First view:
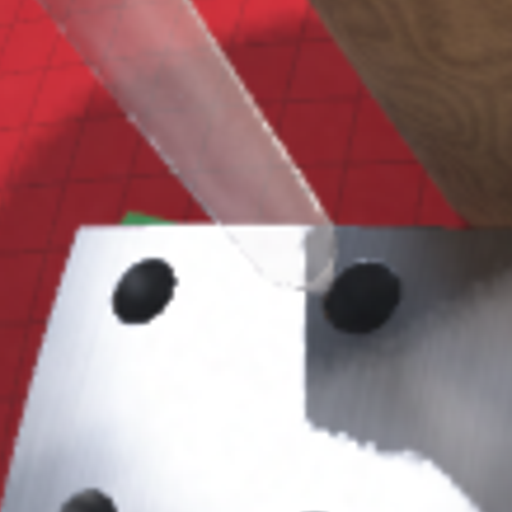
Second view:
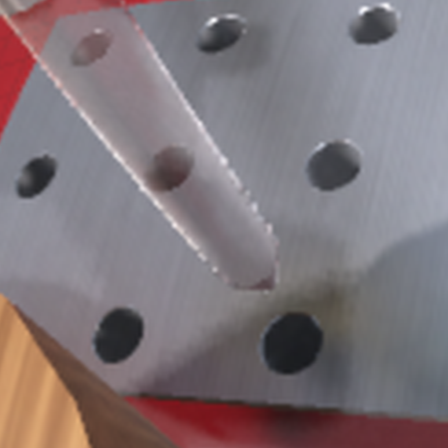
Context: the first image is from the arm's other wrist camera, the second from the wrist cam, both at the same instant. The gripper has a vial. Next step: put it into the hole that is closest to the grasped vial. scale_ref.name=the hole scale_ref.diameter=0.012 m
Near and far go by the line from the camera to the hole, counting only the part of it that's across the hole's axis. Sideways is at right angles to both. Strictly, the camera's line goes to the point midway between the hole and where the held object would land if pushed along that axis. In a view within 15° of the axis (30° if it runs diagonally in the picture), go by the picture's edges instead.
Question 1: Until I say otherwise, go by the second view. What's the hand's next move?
Move the vial 3.6 mm left and 3.6 mm to the near side. Then slide it straight in.
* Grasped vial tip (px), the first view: (322, 284)
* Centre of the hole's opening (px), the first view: (361, 296)
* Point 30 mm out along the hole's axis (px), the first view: (288, 190)
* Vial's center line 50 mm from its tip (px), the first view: (155, 55)
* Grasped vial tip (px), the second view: (268, 283)
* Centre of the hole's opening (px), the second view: (290, 342)
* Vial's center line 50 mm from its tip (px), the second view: (135, 107)
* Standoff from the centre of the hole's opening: 14.2 mm
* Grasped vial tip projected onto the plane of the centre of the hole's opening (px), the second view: (295, 317)
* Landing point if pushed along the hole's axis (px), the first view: (355, 327)
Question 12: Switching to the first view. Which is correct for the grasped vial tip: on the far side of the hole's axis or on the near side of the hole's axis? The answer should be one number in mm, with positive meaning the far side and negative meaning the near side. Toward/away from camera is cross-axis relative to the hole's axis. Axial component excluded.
-3.8
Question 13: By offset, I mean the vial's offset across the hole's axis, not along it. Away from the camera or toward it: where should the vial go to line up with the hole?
Away from it
